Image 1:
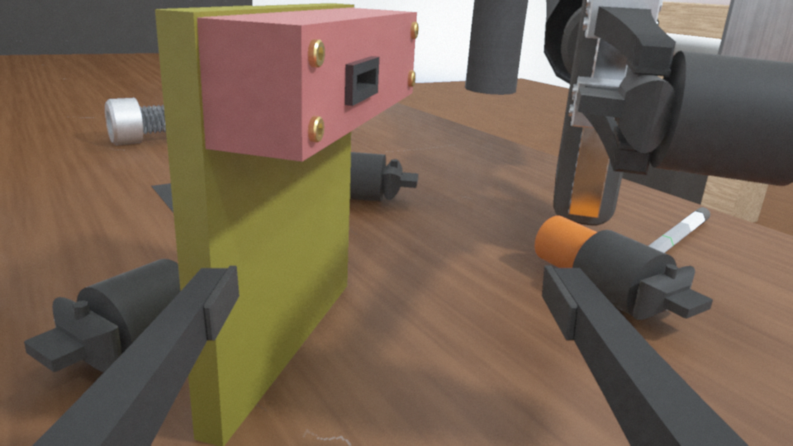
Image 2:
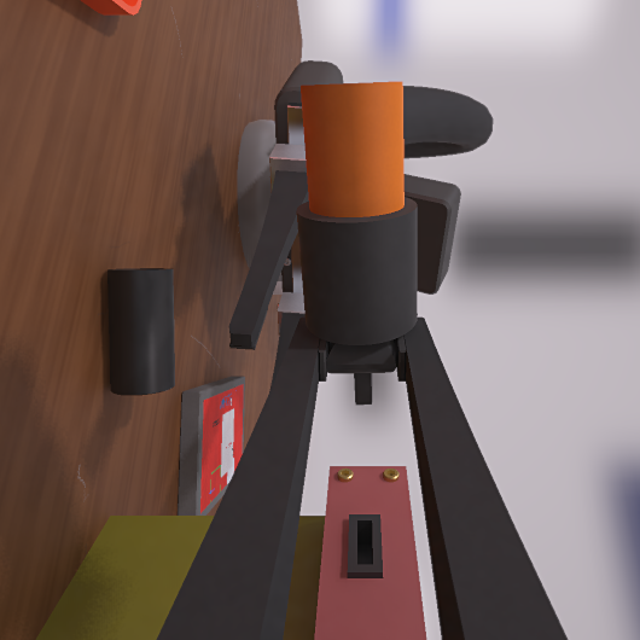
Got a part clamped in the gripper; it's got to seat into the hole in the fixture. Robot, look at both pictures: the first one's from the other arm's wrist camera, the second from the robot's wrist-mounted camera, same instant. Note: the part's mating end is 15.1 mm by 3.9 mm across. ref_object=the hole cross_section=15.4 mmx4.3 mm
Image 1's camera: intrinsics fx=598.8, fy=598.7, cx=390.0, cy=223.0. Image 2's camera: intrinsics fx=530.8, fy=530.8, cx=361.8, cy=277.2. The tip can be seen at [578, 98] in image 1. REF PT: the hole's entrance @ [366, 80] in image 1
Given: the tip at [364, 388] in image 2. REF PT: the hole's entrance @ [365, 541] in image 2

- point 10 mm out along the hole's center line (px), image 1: [406, 83]
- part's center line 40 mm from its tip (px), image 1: [768, 123]
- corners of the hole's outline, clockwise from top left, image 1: [356, 75], [376, 67], [375, 84], [356, 93]
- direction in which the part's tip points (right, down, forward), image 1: [-0.96, -0.17, 0.20]
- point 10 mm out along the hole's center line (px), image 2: [365, 512]
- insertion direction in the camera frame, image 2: [0.00, 0.95, 0.32]
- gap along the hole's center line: 50.1 mm
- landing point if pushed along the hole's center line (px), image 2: [364, 549]
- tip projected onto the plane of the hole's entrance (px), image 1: [370, 79]
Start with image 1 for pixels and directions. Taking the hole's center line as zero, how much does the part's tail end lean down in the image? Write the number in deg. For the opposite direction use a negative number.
2.0
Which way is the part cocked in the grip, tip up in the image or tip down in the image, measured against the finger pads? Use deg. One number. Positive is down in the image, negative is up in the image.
-2.2
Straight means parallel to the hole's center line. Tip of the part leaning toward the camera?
Yes
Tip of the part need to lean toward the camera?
No
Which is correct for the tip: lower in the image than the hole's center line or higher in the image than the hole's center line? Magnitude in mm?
higher, 0.2 mm
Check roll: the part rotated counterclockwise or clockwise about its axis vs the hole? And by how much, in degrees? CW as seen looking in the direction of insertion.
clockwise, 1.6°
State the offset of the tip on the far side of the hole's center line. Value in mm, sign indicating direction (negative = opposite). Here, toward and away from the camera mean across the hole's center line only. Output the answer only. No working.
2.8
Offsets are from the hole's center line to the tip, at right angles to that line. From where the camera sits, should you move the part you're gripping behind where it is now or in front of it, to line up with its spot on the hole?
In front
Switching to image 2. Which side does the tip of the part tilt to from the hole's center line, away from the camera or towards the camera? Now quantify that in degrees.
away, 1.4°
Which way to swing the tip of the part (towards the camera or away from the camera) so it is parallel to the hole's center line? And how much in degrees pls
towards, 1.4°
